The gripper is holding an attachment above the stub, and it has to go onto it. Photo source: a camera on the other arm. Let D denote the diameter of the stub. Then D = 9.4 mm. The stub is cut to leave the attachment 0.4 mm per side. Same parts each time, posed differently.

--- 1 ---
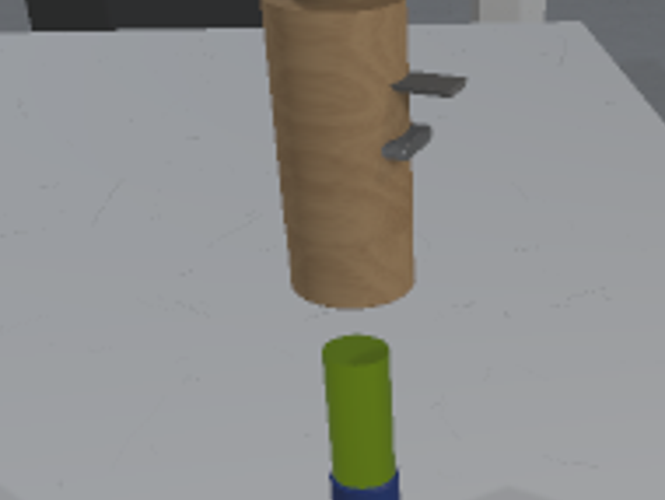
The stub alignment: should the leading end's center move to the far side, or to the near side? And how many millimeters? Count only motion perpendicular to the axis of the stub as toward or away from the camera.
Far side, 1.3 mm

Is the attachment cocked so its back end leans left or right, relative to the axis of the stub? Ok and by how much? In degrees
0°

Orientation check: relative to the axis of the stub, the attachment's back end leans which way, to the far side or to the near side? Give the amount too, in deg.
0°

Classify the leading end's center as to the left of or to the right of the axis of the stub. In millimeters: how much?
Right, 0.3 mm
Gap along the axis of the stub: 10.3 mm

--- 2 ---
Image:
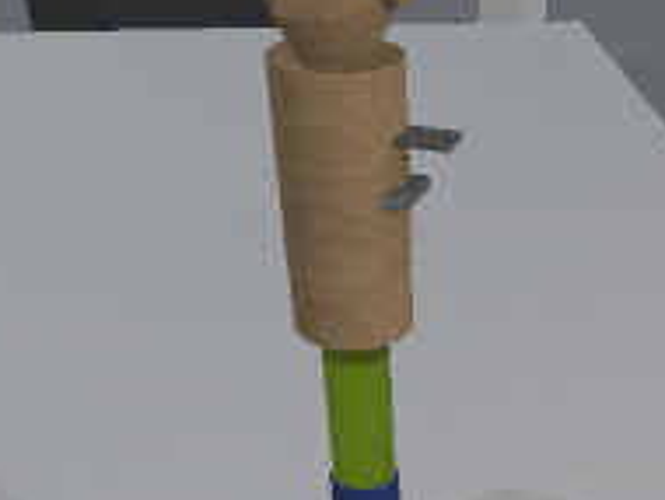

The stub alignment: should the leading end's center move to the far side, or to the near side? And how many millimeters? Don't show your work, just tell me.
0.0 mm

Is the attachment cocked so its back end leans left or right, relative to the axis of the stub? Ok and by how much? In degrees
0°

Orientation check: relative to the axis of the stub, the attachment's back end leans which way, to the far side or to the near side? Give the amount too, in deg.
0°

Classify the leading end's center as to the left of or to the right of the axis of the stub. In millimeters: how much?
0.0 mm
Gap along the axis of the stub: 3.8 mm

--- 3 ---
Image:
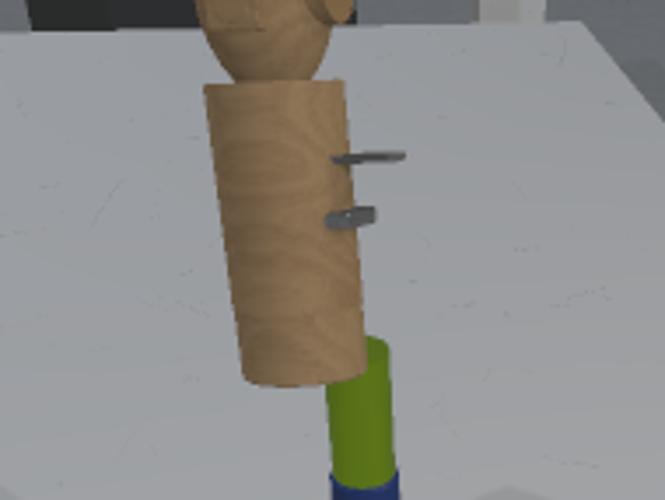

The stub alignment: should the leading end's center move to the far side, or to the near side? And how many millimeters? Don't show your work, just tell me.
Far side, 10.6 mm

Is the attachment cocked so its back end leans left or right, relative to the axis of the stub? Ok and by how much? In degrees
Left, 1°

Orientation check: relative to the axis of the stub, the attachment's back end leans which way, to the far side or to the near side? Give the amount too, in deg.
Far side, 16°

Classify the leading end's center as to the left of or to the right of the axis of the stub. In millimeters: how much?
Left, 6.8 mm
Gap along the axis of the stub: 2.4 mm

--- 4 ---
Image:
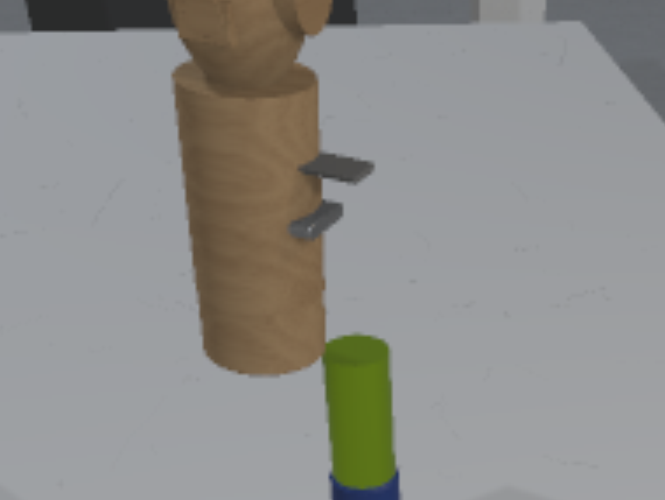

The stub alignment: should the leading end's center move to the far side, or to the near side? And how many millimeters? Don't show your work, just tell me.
Far side, 2.5 mm

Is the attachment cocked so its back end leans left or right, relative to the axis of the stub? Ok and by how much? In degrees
Right, 3°

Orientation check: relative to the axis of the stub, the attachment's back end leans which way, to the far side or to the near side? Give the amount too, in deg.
Near side, 1°

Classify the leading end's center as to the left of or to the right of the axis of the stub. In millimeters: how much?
Left, 12.1 mm
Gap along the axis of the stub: 2.4 mm

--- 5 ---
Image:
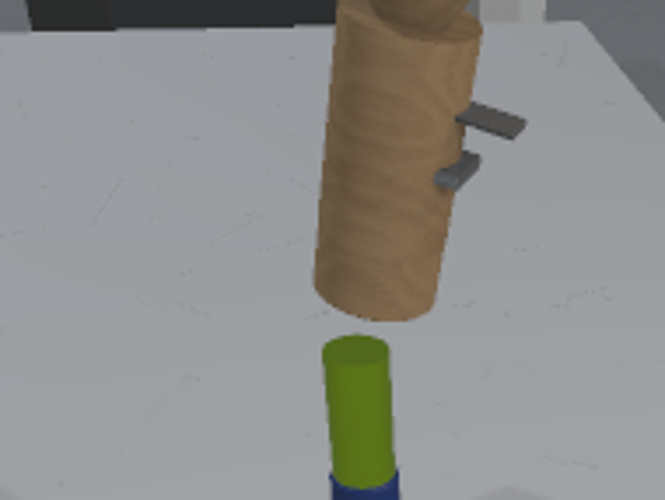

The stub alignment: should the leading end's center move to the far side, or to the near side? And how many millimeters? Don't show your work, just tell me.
Far side, 2.4 mm

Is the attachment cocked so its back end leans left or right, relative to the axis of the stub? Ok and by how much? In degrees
Right, 10°

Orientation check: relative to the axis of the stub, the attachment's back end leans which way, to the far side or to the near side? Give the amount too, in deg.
Near side, 4°

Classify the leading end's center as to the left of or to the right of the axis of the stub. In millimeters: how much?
Right, 3.0 mm
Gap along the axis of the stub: 9.6 mm

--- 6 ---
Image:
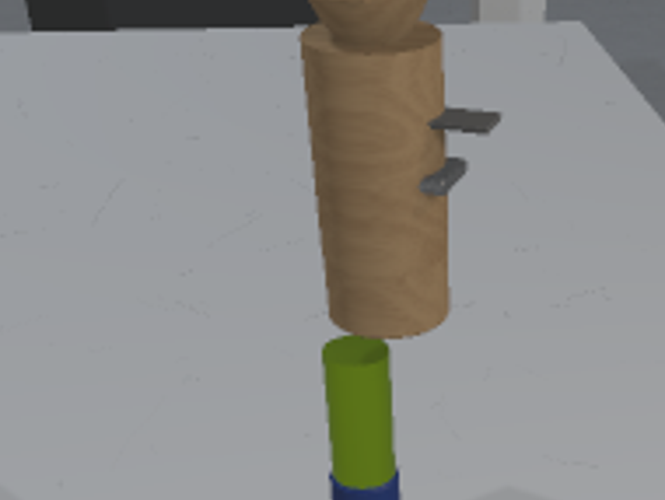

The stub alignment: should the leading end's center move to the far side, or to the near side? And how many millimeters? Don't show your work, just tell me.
Far side, 1.7 mm

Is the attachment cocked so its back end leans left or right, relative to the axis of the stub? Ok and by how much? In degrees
Left, 1°

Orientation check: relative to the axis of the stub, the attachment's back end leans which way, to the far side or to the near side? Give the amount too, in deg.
0°

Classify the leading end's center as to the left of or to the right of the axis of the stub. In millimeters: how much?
Right, 4.9 mm
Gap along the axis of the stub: 6.2 mm
